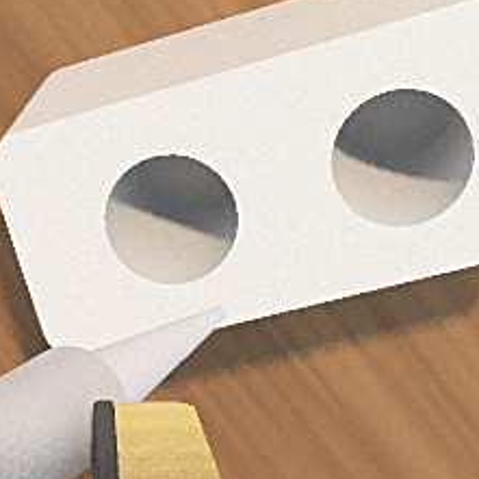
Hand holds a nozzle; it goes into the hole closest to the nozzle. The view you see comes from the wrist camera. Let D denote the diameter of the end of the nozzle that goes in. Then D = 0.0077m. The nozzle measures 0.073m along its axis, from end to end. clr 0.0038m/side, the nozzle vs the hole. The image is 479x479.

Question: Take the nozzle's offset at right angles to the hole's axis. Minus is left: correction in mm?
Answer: -7.6 mm
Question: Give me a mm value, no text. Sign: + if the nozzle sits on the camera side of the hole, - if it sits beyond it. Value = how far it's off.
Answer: -1.4
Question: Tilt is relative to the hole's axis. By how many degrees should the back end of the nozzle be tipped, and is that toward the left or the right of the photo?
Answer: 21°, toward the right.
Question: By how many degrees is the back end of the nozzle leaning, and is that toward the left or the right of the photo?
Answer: 21°, toward the left.
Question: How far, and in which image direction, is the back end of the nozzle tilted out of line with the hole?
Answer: 21° to the left
